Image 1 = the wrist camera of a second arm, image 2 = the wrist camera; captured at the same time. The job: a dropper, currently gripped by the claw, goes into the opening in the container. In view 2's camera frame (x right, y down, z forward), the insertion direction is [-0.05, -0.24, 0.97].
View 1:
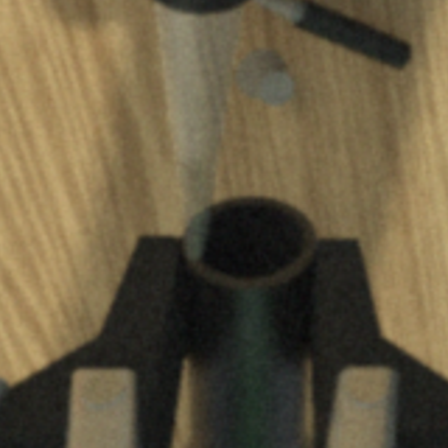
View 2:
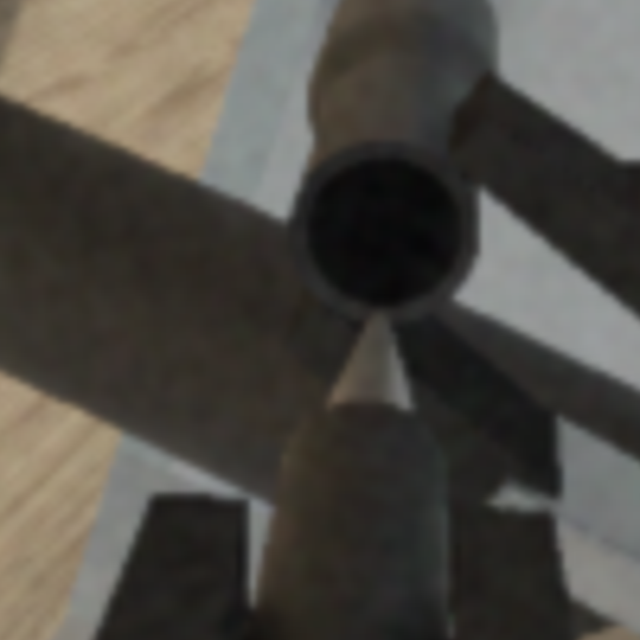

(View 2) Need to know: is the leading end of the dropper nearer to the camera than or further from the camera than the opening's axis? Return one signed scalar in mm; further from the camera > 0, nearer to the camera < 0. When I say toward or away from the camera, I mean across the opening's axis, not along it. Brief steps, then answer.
View 2: tip at (378, 324), opening at (384, 232)
View 1: tip at (195, 253), opening at (249, 239)
Let g be the gap along the axis, d the offset away from view 2's camera, and s the offset to the right in view 2
s ≈ 0.7 mm
In view 2 it looks 8.9 mm out along the axis: 0.3 g + 0.96 d - 0.01 s = 8.9
In view 1 it looks -1.8 mm out along the axis: 0.74 g - 0.33 d - 0.59 s = -1.8
Solving: g = 2.0 mm, d = 8.7 mm
Answer: +8.7
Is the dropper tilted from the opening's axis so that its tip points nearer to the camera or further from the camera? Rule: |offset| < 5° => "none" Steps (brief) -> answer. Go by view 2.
Tip at (378, 324)
50 mm back along its center line: (358, 528)
If it were straight, that would be at (346, 552)
The difference has a component of 25.0 px nearer to the camera
At about 12.5 px/mm, that's 25.0 / 12.5 = 2.0 mm
Its rear end leans asin(2.0 / 50) = 2° that way, so its tip points further from the camera
Answer: none
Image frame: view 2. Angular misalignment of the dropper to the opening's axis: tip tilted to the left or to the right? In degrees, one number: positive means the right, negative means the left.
-1
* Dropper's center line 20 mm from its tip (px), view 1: (197, 131)
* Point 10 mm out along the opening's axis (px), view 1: (250, 183)
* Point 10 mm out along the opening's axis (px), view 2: (380, 264)
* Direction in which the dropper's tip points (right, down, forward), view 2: [-0.07, -0.20, 0.98]
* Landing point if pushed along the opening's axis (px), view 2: (379, 317)
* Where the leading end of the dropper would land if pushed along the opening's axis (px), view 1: (195, 265)
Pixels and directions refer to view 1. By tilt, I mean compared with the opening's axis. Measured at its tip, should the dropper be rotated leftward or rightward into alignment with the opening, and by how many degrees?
Rightward, 2°
